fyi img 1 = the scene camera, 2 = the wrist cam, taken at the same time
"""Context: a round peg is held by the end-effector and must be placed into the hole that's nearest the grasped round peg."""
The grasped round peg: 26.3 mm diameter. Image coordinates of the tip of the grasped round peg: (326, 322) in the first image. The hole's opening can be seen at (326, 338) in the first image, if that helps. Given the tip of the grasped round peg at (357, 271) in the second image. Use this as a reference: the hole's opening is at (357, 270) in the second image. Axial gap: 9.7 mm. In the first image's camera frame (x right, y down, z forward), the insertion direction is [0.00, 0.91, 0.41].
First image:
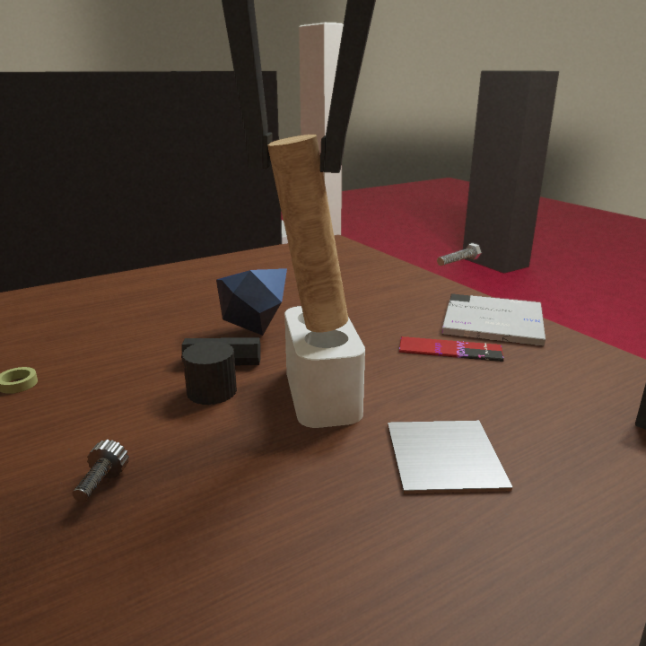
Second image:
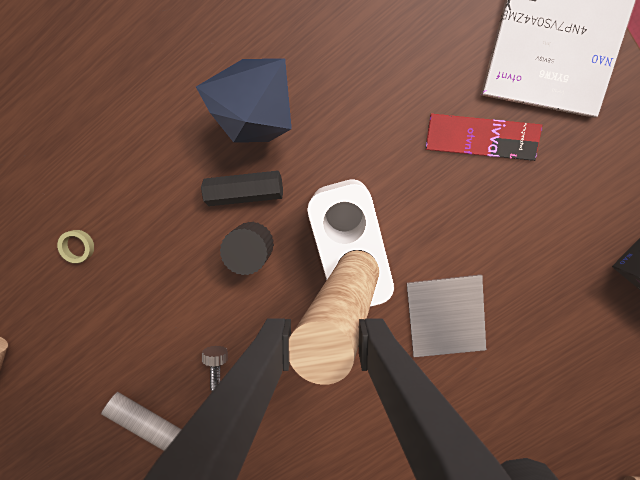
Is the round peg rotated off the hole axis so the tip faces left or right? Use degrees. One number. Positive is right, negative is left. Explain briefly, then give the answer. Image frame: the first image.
Tip at (326, 322)
50 mm back along its center line: (311, 243)
If it were straight, that would be at (327, 241)
The difference has a component of 15.2 px left
At about 1.77 px/mm, that's 15.2 / 1.77 = 8.6 mm
Its back end leans asin(8.6 / 50) = 10° that way, so its tip points right
=> 10

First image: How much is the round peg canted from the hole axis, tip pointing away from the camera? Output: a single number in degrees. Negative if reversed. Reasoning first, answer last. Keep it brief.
Tip at (326, 322)
50 mm back along its center line: (311, 243)
If it were straight, that would be at (327, 241)
The difference has a component of 0.3 px towards the camera
At about 0.49 px/mm, that's 0.3 / 0.49 = 0.6 mm
Its back end leans asin(0.6 / 50) = 1° that way, so its tip points away from the camera
=> 1

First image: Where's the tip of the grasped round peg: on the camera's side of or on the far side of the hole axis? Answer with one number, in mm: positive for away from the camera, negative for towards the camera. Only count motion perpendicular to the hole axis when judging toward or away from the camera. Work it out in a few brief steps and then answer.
The first image: tip at (326, 322), hole at (326, 338)
The second image: tip at (357, 271), hole at (357, 270)
Let g be the gap along the axis, d the offset away from the first image's camera, and s the offset to the right in the first image
s ≈ 0.3 mm
In the first image it looks 9.6 mm out along the axis: 0.9 g + 0.43 d = 9.6
In the second image it looks 0.8 mm out along the axis: 0.27 g - 0.96 d + 0.05 s = 0.8
Solving: g = 9.7 mm, d = 1.9 mm
=> 1.9

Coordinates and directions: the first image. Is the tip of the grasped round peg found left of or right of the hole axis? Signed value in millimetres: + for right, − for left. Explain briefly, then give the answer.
Tip at (326, 322), hole at (326, 338)
Gap along the axis ≈ 9.7 mm
Pushed straight in, it lands at (326, 336)
Its miss has a component of 0.4 px right
Scale that way ≈ 1.64 px/mm
Offset = 0.4 / 1.64 = 0.2 mm
=> 0.2
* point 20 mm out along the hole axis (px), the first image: (326, 307)
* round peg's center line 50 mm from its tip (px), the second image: (344, 300)
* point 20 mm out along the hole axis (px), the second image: (358, 279)
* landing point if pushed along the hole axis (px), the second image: (357, 267)
